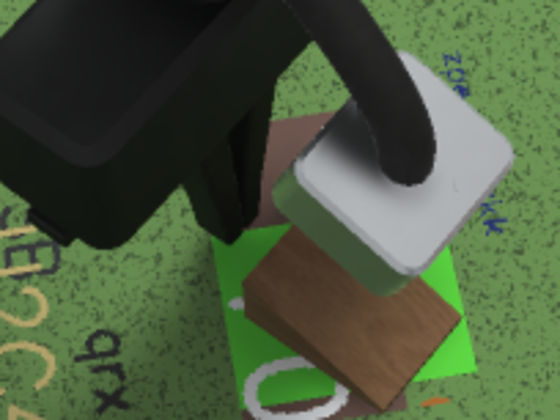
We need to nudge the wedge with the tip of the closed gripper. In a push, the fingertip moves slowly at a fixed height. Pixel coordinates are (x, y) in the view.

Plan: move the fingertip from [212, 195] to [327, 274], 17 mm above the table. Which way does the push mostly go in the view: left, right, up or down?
right

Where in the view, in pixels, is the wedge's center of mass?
[335, 294]

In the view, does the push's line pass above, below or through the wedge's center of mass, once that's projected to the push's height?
Through it

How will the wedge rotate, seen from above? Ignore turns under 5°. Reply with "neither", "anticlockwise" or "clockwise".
neither
